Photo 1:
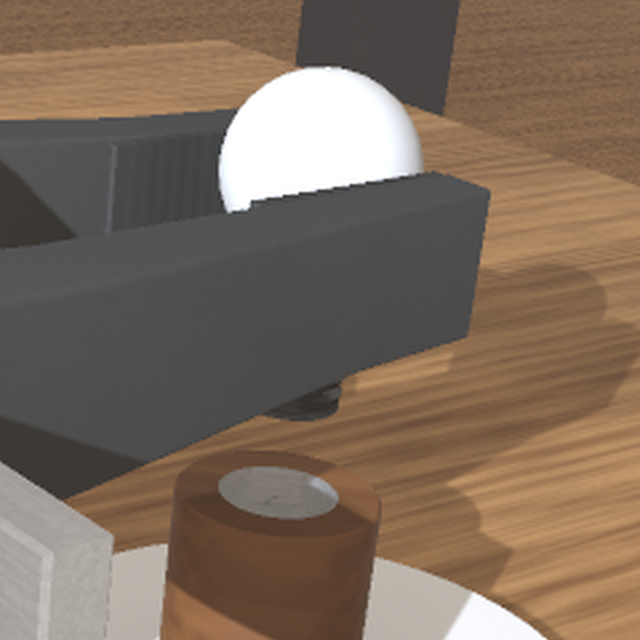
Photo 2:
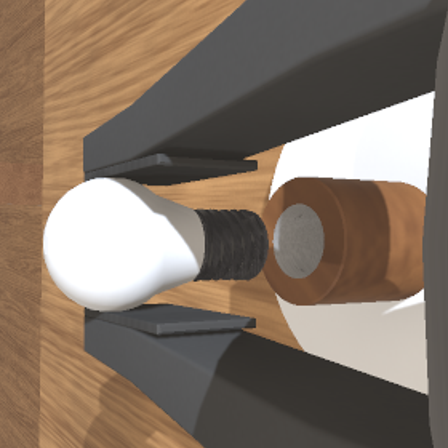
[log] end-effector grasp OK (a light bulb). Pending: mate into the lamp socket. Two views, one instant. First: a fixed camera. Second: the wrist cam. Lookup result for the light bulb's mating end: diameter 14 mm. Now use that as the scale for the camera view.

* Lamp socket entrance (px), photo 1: [278, 491]
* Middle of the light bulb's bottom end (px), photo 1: [284, 401]
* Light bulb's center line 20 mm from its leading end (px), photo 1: [308, 246]
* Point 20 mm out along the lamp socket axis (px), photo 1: [296, 343]
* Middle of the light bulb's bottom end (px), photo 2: [249, 245]
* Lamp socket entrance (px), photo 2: [297, 241]
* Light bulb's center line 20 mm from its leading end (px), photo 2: [156, 244]
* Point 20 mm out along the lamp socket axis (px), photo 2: [214, 241]
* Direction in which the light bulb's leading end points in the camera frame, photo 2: [0.93, -0.01, 0.38]
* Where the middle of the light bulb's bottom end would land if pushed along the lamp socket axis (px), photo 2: [297, 245]
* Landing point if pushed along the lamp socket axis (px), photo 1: [273, 489]
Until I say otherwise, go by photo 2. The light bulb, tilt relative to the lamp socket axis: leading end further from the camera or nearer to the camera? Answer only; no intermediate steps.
Nearer
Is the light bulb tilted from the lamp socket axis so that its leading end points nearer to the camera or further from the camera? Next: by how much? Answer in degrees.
Nearer, 3 degrees
